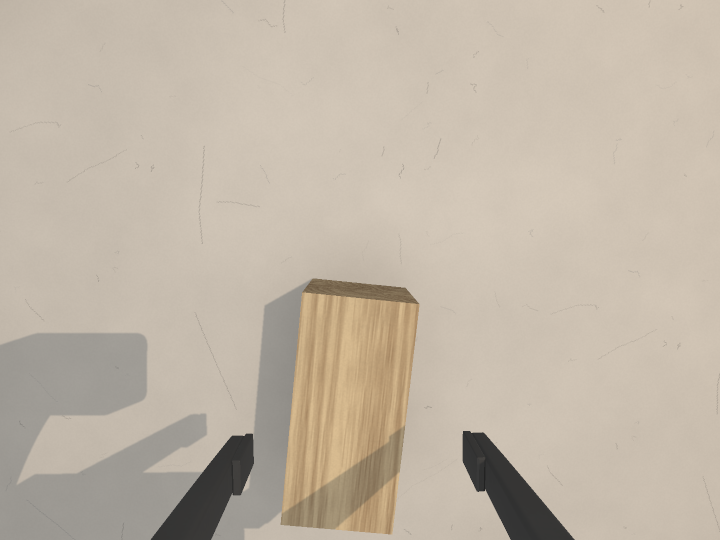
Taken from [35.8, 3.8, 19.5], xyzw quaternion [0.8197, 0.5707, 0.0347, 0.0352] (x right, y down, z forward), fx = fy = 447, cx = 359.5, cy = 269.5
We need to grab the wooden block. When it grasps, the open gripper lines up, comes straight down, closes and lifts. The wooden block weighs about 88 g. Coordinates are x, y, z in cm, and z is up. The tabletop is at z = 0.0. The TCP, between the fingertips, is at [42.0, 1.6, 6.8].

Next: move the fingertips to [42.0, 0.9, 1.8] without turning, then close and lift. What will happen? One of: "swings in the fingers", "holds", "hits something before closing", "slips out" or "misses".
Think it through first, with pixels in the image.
Open fingertips: [264, 394] and [416, 392]
Their height above the table: 1.8 cm
Way in: clear.
The fingers overlap it by 2.4 cm from their tips.
Width at the pads: 4.1 cm
Once gripped, the pads press on it about 5° from head-on.
Weight: about 88 g
Center of mass: [349, 394], 0.1 cm horizontally from the middle of where it's gripped
The pads can hold that.
Answer: holds

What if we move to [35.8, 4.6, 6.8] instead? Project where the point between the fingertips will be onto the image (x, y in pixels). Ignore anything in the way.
[380, 216]

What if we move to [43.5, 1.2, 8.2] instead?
[364, 530]

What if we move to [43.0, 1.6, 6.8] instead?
[370, 479]

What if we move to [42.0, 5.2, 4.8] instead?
[456, 382]

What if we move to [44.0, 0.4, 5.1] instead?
[345, 488]

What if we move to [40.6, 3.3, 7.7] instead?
[399, 398]

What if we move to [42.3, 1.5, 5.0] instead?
[357, 431]
